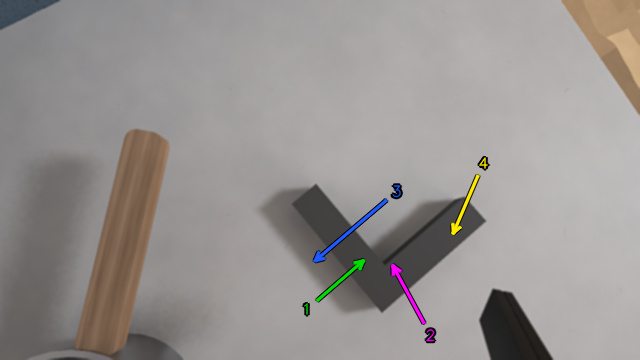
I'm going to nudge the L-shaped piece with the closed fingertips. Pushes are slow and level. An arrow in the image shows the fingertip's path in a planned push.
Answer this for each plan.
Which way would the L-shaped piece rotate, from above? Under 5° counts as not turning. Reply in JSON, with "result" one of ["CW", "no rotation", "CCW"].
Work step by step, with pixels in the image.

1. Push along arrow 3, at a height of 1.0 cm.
Center of mass: (384, 244)
Path: (386, 200) to (315, 260)
Looking along the push, its line passes 2.3 cm right of the center of mass.
Pushing on the right turns it counterclockwise.
Answer: {"result": "CCW"}
